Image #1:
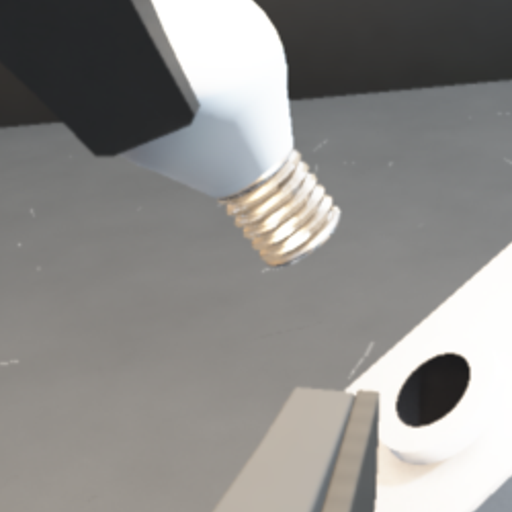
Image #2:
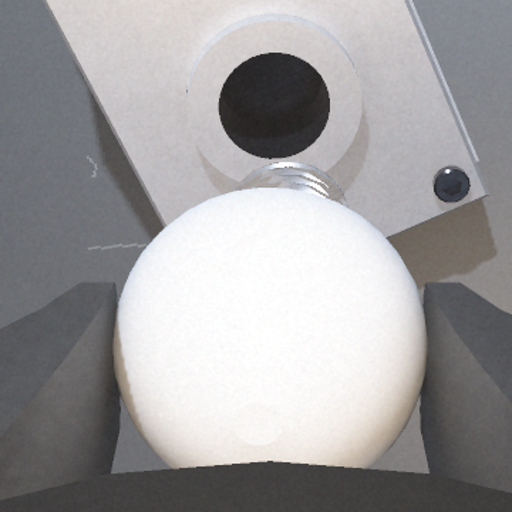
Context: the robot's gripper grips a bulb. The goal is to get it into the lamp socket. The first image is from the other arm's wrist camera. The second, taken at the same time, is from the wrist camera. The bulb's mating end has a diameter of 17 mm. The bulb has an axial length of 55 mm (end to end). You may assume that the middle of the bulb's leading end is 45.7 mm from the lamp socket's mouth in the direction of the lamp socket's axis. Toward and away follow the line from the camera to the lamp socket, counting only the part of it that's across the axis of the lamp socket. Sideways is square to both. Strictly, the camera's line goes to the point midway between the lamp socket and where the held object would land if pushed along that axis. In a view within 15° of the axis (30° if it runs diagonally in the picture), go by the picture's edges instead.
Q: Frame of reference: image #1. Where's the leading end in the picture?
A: [304, 238]

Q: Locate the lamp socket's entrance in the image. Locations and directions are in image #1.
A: [432, 388]

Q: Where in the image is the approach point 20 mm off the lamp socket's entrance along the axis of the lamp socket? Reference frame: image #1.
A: [380, 326]

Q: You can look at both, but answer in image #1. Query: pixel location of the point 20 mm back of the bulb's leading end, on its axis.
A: [242, 154]

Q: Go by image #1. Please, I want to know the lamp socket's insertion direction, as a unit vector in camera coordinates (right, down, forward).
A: [0.52, 0.75, 0.40]

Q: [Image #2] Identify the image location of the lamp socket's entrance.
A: [274, 106]

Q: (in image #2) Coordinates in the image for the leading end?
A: [289, 216]

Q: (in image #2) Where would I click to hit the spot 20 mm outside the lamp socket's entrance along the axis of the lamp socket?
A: [280, 148]

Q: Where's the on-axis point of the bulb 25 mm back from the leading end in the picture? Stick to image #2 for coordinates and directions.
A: [277, 295]

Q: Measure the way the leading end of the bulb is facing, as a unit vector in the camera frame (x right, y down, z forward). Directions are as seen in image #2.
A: [0.07, -0.39, 0.92]

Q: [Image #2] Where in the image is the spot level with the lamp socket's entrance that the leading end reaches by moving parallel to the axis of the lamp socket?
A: [274, 108]

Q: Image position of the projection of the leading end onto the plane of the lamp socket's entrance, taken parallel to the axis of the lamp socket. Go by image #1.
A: [431, 389]

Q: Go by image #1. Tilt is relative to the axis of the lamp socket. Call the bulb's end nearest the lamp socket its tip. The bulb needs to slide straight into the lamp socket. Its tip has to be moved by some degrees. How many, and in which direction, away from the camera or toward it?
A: 5.4 degrees, away from the camera.

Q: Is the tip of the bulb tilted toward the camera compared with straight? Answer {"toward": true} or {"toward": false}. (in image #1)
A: {"toward": true}

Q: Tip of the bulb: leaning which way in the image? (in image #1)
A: Left

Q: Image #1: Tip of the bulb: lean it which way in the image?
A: Right
